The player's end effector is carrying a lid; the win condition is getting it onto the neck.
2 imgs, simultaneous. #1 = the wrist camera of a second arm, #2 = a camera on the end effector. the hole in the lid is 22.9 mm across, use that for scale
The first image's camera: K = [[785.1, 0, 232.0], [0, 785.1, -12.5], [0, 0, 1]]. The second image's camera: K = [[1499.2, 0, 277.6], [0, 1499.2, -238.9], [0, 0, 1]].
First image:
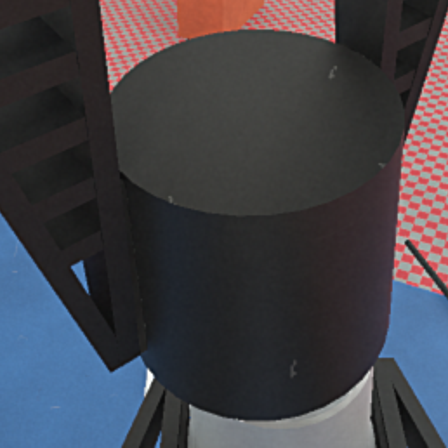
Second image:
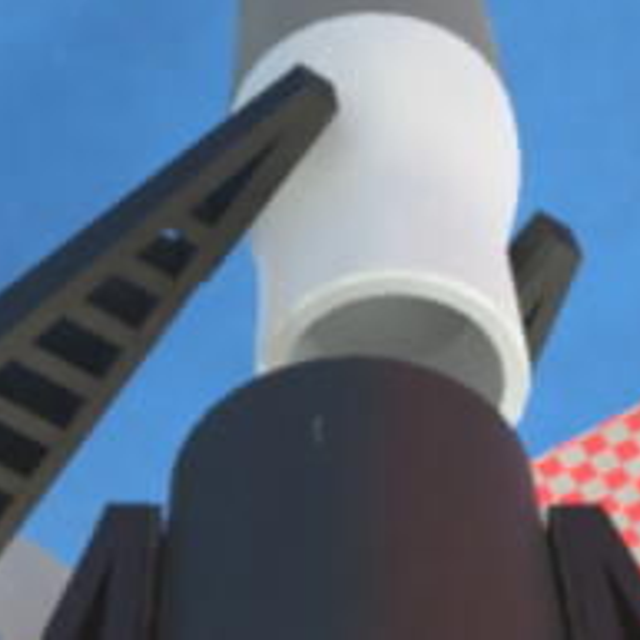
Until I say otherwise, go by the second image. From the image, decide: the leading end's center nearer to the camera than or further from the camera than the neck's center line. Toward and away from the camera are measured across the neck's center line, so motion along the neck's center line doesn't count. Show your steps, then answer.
The second image: leading end at [351, 499], neck at [392, 385]
The first image: leading end at [258, 300], neck at [278, 334]
Let g be the gap along the axis, d the offset away from the second image's camera, and s the offset to the right in the second image
s ≈ -3.8 mm
In the second image it looks 7.7 mm out along the axis: 0.68 g + 0.73 d + 0.02 s = 7.7
In the first image it looks 3.4 mm out along the axis: 0.62 g - 0.59 d + 0.52 s = 3.4
Solving: g = 10.0 mm, d = 1.4 mm
Final answer: further
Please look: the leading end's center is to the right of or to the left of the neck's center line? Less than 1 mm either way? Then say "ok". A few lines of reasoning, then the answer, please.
Leading end at [351, 499], neck at [392, 385]
Gap along the axis ≈ 10.1 mm
Pushed straight on, it lands at [346, 400]
Its miss has a component of 46.9 px to the left
Scale that way ≈ 12.23 px/mm
Offset = 46.9 / 12.23 = 3.8 mm
Final answer: left
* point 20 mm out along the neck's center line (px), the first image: [275, 207]
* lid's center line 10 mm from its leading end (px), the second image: [357, 615]
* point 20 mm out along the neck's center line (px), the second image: [411, 598]
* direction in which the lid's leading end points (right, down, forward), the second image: [0.01, -0.34, 0.94]
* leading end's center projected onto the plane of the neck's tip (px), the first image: [261, 361]
